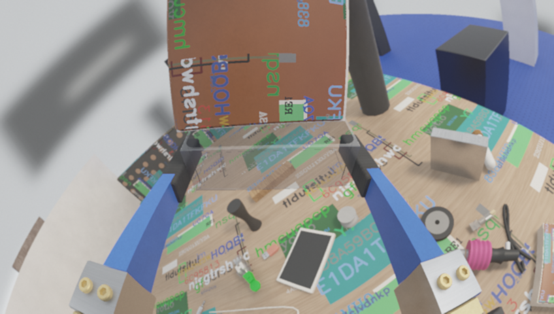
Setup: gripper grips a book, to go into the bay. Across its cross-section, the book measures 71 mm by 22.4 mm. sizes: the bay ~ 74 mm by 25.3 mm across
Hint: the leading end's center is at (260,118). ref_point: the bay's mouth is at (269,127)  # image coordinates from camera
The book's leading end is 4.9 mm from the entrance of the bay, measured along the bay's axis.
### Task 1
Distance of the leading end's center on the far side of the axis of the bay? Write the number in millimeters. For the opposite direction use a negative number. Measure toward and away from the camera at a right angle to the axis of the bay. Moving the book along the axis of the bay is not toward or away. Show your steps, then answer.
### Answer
Leading end at (260,118), bay at (269,127)
Gap along the axis ≈ 4.9 mm
Pushed straight in, it lands at (260,128)
Its miss has a component of 0.0 px closer to the camera
Scale that way ≈ 1.24 px/mm
Offset = 0.0 / 1.24 = 0.0 mm
Answer: 0.0

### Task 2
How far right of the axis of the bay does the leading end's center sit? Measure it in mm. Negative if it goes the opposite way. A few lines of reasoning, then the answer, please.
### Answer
Leading end at (260,118), bay at (269,127)
Gap along the axis ≈ 4.9 mm
Pushed straight in, it lands at (260,128)
Its miss has a component of 8.8 px left
Scale that way ≈ 2.22 px/mm
Offset = 8.8 / 2.22 = 4.0 mm
Answer: -4.0

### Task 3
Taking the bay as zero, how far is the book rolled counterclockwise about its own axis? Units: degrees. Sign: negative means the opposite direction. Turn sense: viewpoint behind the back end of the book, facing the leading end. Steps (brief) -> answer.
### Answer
Across its leading end, its midline runs from (181,125) to (334,115)
Matched to the bay, that would run from (184,122) to (338,118)
So it's rolled about 9° counterclockwise
Answer: 9

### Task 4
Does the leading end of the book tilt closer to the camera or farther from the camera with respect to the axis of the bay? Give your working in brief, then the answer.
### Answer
If it were straight, the book would be seen about 59° from end-on
It's seen about 76° from end-on
Its back end leans 76 - 59 = 17° farther from the camera, so its leading end points closer to the camera
Answer: closer
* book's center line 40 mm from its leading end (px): (258,26)
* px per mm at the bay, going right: 2.2
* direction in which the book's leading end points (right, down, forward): [0.01, 0.91, 0.41]
